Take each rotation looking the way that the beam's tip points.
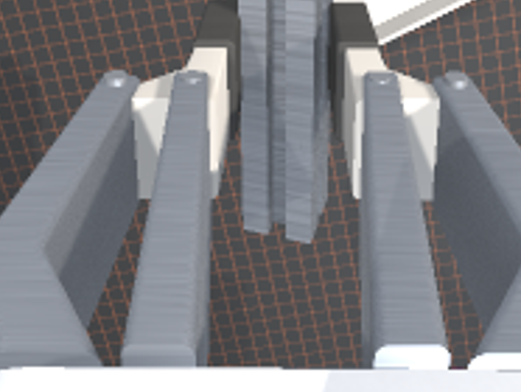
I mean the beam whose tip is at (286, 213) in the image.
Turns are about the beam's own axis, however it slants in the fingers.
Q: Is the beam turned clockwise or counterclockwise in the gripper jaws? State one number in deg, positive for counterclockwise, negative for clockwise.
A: -17

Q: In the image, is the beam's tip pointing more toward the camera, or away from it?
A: Away
